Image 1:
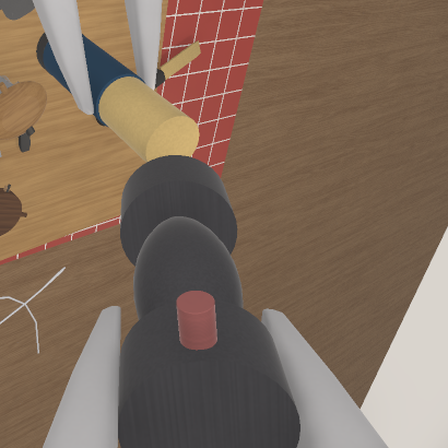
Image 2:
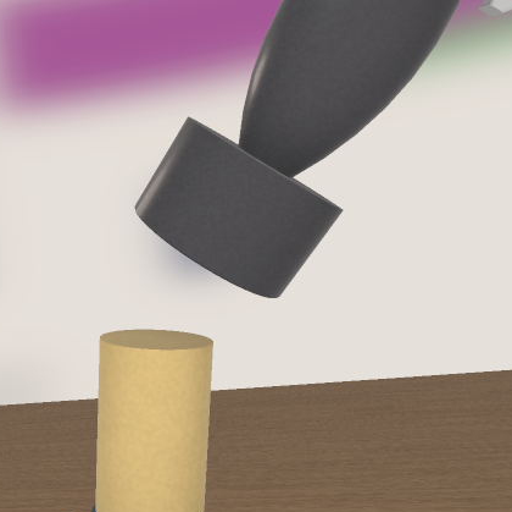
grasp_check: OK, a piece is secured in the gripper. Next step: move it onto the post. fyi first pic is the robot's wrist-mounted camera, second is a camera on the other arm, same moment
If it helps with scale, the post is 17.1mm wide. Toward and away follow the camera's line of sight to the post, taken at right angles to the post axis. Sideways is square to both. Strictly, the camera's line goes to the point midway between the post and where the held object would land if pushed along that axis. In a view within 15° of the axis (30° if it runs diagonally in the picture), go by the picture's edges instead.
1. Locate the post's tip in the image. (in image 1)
[173, 144]
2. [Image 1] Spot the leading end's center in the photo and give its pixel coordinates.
[173, 203]
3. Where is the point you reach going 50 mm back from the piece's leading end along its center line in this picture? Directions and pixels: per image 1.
[192, 330]
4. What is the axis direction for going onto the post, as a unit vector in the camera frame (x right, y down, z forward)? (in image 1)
[-0.45, -0.47, 0.76]
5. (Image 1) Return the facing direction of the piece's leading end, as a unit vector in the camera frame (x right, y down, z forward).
[0.05, -0.37, 0.93]
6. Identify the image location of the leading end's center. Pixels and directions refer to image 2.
[206, 250]
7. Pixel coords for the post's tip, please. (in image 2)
[155, 338]
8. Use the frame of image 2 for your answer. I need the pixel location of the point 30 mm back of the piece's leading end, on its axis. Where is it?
[323, 72]
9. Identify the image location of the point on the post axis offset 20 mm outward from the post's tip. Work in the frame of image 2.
[161, 204]
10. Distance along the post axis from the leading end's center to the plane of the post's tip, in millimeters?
13.1 mm
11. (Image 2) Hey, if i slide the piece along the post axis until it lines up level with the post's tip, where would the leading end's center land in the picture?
[202, 331]
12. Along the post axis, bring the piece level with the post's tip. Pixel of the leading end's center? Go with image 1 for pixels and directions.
[147, 177]
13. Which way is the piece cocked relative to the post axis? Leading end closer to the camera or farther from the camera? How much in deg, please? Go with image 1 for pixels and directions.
farther, 28.1°
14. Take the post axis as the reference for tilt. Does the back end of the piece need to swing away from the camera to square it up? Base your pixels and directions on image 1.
Yes
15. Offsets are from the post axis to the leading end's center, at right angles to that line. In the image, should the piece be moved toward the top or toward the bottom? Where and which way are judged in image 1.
Top
